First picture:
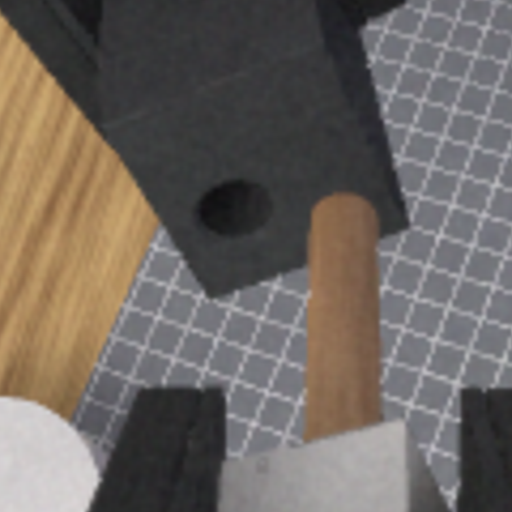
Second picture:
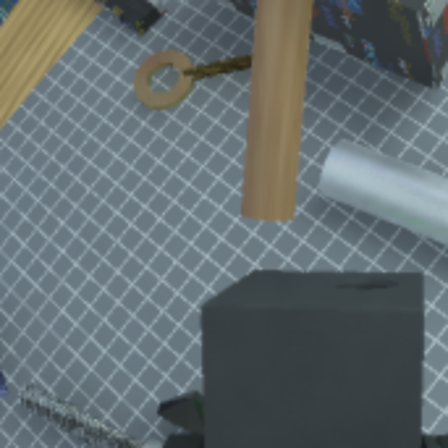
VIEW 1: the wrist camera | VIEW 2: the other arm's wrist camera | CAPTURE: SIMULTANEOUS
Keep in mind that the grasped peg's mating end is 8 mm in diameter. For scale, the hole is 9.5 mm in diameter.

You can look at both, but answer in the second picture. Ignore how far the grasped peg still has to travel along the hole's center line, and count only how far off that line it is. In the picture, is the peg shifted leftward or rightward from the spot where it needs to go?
It's shifted leftward.
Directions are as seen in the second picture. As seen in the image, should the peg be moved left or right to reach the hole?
Right
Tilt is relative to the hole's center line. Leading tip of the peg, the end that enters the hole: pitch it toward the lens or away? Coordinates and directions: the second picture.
Toward the lens
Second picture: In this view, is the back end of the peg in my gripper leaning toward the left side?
No
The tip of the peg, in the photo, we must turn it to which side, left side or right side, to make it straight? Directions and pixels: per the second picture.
right
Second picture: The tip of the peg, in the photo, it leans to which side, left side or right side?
left
